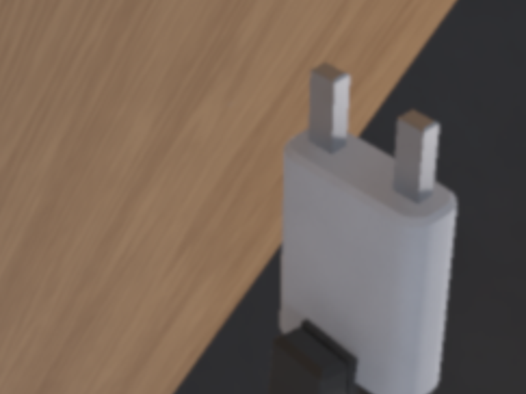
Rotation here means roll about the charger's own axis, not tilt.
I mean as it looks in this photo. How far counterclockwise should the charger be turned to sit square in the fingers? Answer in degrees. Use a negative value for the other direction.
-5
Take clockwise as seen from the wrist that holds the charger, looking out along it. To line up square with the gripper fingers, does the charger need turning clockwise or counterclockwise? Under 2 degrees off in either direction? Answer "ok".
Counterclockwise
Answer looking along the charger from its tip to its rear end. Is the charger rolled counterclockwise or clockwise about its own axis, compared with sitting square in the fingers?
Counterclockwise
